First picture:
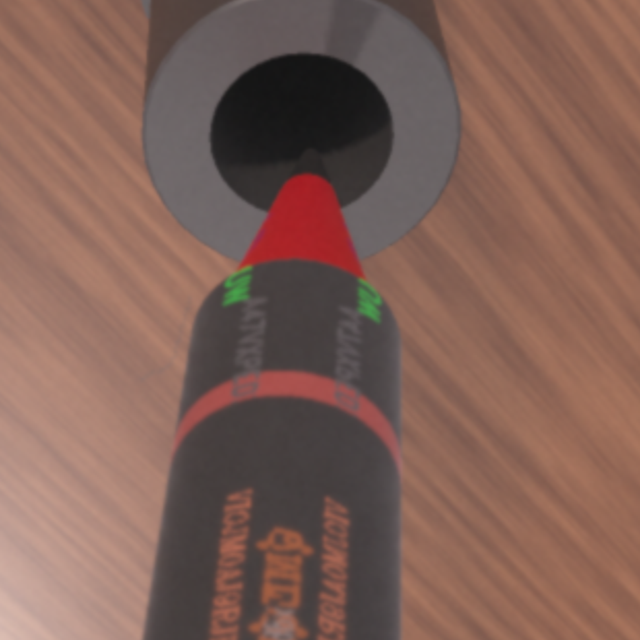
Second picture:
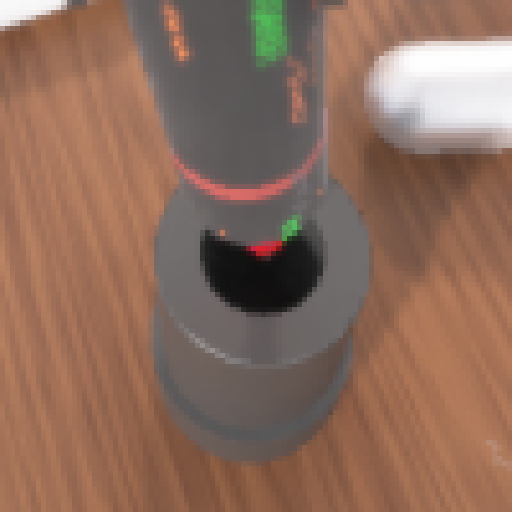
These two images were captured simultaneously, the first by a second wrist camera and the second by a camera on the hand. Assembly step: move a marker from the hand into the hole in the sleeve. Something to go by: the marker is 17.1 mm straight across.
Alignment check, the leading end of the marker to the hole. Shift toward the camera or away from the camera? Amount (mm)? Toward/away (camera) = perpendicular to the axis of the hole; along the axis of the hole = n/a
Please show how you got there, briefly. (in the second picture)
The second picture: leading end at (267, 252), hole at (262, 251)
The first picture: leading end at (310, 156), hole at (301, 137)
Let g be the gap along the axis, d the offset away from the second picture's camera, and s the offset to the right in the second picture
s ≈ 0.6 mm
In the second picture it looks 0.0 mm out along the axis: 0.31 g + 0.95 d - 0.01 s = 0.0
In the first picture it looks 1.9 mm out along the axis: 0.46 g - 0.89 d - 0.06 s = 1.9
Solving: g = 2.6 mm, d = -0.8 mm
Final answer: away, 0.8 mm

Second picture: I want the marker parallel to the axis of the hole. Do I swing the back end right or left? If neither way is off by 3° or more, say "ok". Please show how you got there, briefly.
Leading end at (267, 252)
50 mm back along its center line: (242, 103)
If it were straight, that would be at (288, 97)
The difference has a component of 44.5 px left
At about 9.8 px/mm, that's 44.5 / 9.8 = 4.5 mm
Its back end leans asin(4.5 / 50) = 5° that way, so its leading end points right
Final answer: right

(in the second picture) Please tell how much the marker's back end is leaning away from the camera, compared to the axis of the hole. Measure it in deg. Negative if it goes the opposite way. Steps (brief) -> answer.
Leading end at (267, 252)
50 mm back along its center line: (242, 103)
If it were straight, that would be at (288, 97)
The difference has a component of 11.6 px toward the camera
At about 8.99 px/mm, that's 11.6 / 8.99 = 1.3 mm
Its back end leans asin(1.3 / 50) = 1° that way, so its leading end points away from the camera
Final answer: -1

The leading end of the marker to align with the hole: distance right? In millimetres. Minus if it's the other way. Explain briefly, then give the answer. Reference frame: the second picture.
Leading end at (267, 252), hole at (262, 251)
Gap along the axis ≈ 2.6 mm
Pushed straight in, it lands at (266, 258)
Its miss has a component of 4.6 px right
Scale that way ≈ 7.21 px/mm
Offset = 4.6 / 7.21 = 0.6 mm
Final answer: -0.6
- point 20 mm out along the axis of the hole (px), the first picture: (311, 243)
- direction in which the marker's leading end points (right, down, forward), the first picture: [0.07, -0.57, 0.82]
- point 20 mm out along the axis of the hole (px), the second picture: (268, 201)
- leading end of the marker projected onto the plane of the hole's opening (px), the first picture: (309, 144)
